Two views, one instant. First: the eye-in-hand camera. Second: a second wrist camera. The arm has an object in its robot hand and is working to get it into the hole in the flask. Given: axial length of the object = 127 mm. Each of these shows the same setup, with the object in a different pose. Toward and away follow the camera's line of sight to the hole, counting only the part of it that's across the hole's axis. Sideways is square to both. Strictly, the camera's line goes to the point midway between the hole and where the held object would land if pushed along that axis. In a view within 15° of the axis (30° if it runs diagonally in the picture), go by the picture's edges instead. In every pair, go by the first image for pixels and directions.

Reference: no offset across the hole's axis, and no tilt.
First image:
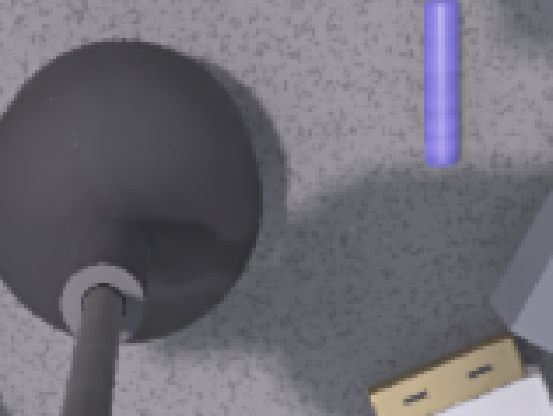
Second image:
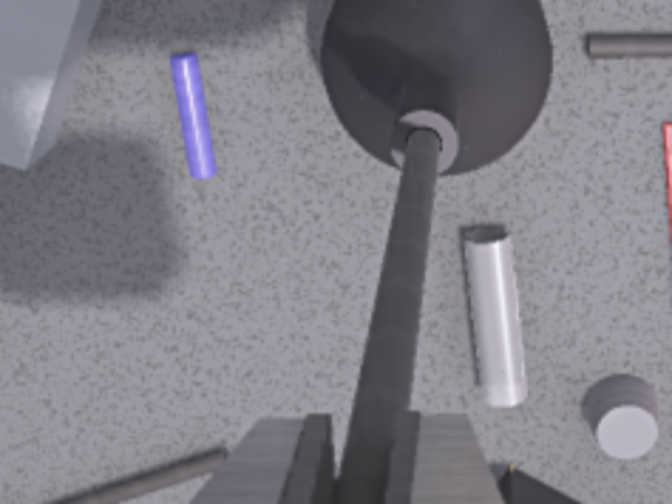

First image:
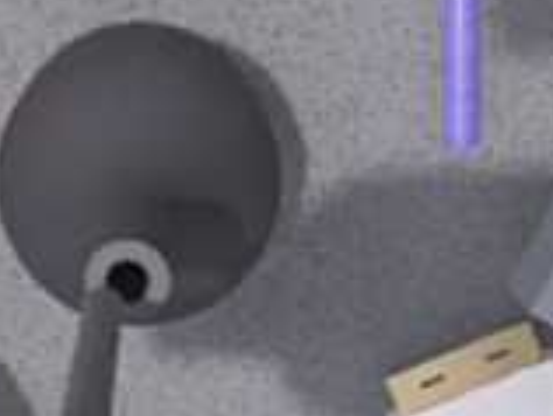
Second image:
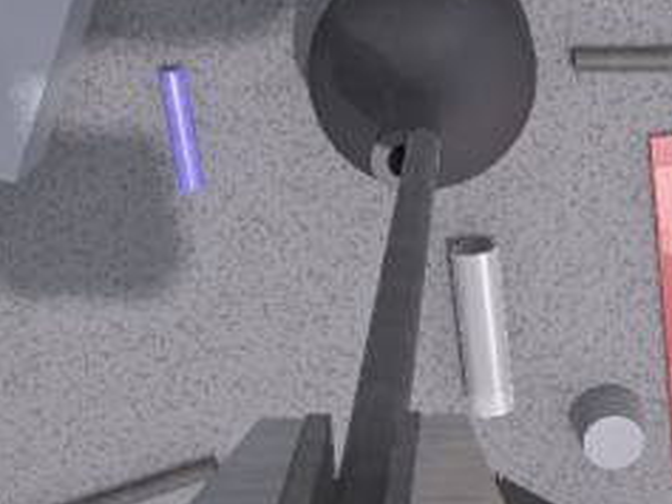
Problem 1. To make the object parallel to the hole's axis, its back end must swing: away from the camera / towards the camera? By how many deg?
0°
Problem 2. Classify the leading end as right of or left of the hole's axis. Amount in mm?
3 mm left
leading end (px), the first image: [103, 306]
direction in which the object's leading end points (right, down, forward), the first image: [-0.01, -0.39, 0.92]

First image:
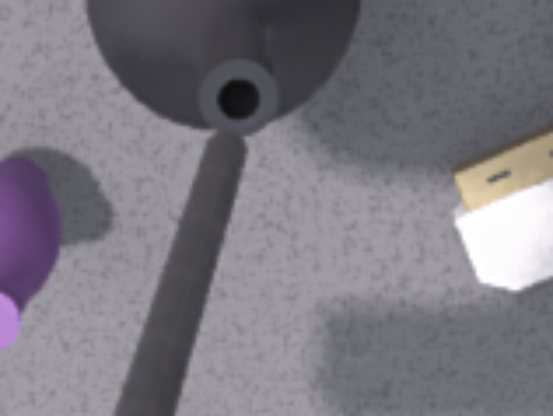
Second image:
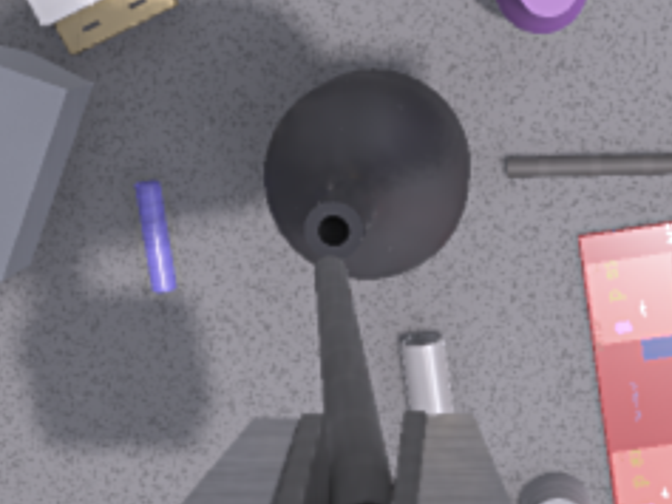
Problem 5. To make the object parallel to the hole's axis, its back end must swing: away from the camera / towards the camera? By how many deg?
2° towards
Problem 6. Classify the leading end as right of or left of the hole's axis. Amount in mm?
3 mm left
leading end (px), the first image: [226, 150]
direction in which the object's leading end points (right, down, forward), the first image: [0.14, -0.57, 0.81]

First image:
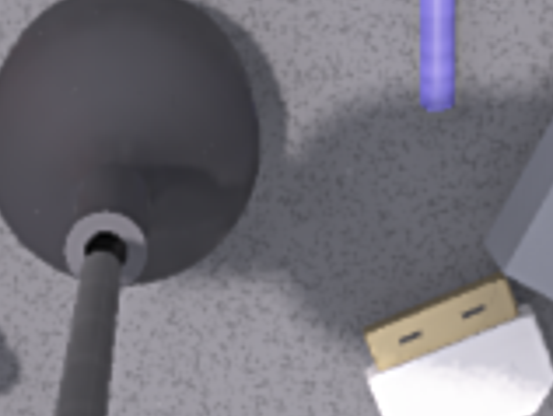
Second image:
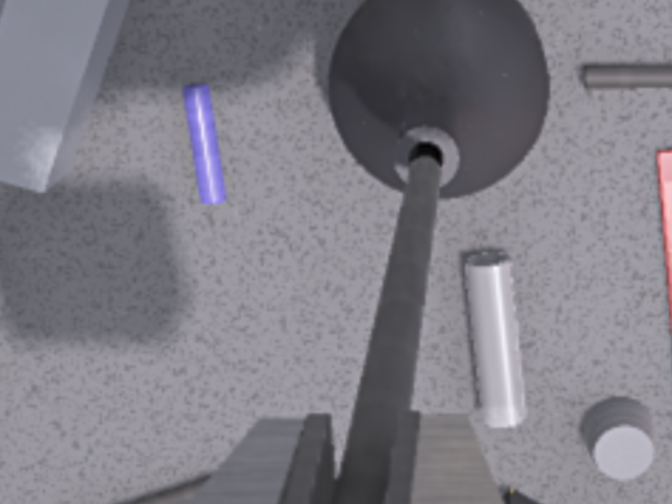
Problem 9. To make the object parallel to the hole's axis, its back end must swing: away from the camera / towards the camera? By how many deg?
0°
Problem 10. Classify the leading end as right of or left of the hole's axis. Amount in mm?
0 mm
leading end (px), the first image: [101, 271]
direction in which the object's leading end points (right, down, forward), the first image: [-0.01, -0.43, 0.90]

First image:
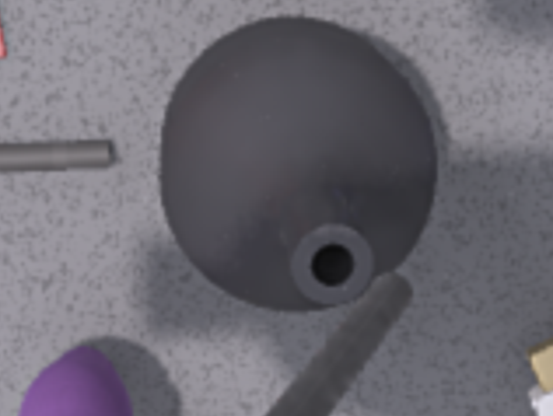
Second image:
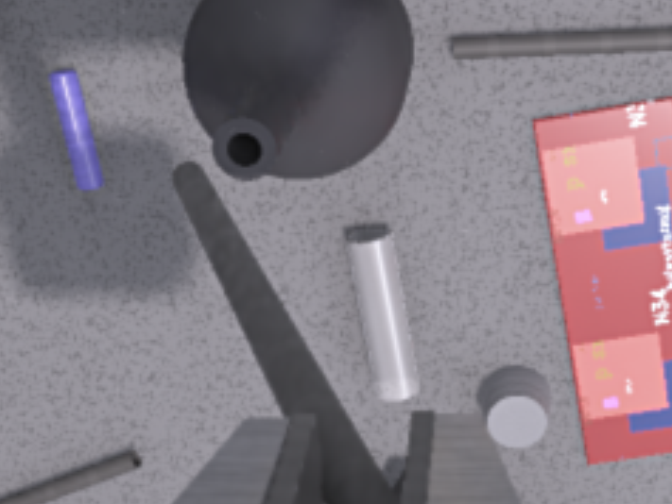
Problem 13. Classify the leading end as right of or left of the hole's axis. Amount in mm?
6 mm right
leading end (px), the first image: [391, 293]
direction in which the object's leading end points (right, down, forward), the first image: [0.34, -0.40, 0.85]

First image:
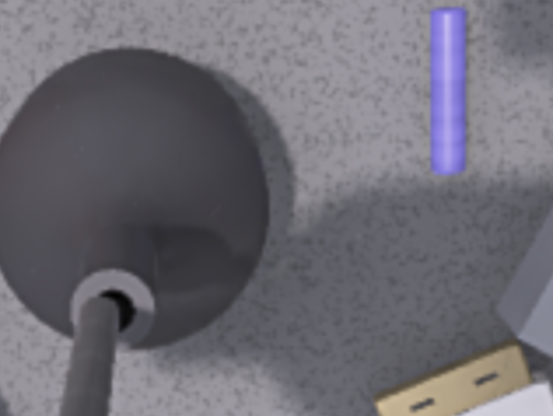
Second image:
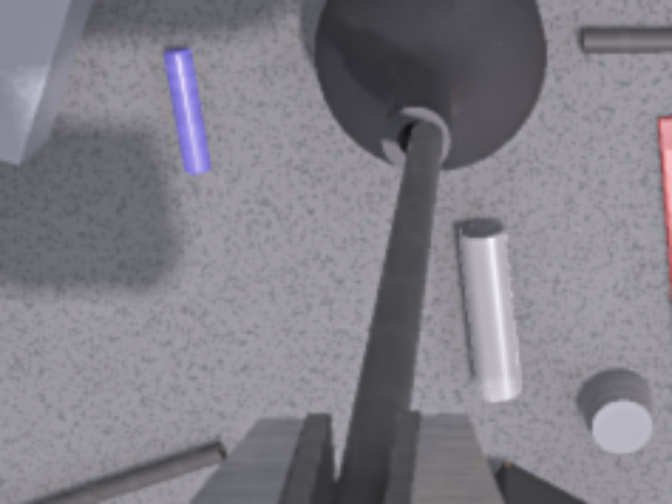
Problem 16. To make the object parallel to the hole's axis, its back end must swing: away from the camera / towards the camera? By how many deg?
0°
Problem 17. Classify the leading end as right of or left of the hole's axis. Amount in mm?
2 mm left
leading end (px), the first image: [99, 315]
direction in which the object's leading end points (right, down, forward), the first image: [-0.01, -0.38, 0.93]
